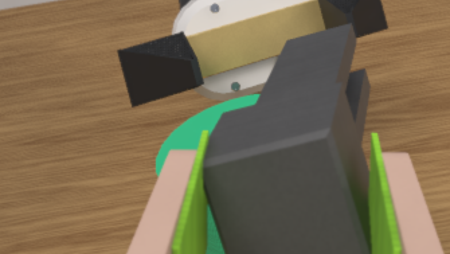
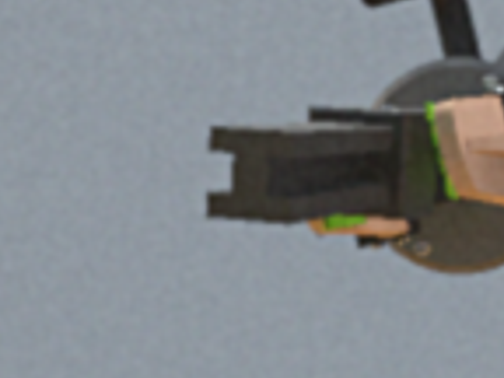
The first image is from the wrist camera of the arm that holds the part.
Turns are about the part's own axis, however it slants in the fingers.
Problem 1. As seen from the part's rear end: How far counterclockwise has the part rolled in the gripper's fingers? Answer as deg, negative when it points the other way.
18.6
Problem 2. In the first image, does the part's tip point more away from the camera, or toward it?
away
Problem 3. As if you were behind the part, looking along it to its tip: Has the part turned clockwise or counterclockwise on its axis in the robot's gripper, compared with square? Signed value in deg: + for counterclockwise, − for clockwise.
18.6
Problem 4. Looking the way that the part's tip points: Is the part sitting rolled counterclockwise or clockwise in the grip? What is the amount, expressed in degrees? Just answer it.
counterclockwise, 18.6 degrees
